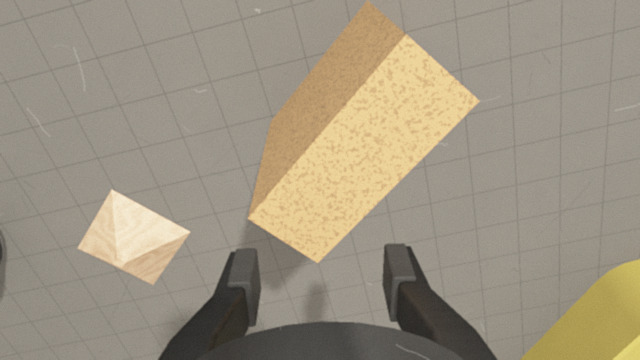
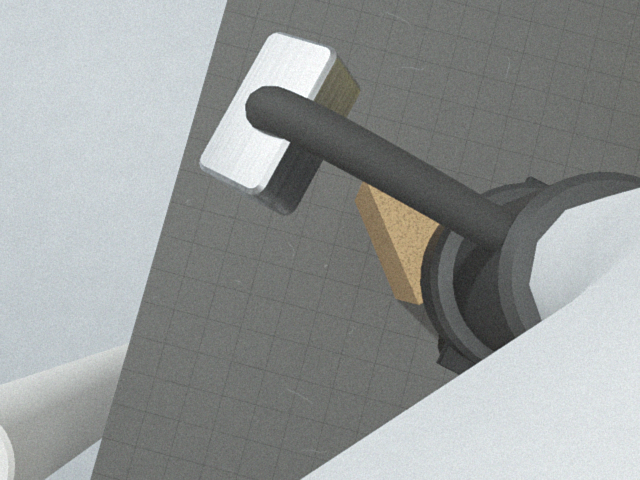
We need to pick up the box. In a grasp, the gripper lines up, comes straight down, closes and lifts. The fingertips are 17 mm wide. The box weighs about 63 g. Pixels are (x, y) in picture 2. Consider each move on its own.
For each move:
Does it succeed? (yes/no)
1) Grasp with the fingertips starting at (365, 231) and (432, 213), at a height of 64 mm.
yes
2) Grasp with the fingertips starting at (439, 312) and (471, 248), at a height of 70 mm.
no
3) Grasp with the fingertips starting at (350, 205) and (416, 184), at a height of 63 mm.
yes
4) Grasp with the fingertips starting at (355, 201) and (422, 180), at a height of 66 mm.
yes
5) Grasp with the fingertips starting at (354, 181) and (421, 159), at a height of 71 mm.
yes
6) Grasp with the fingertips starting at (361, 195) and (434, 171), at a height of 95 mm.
yes
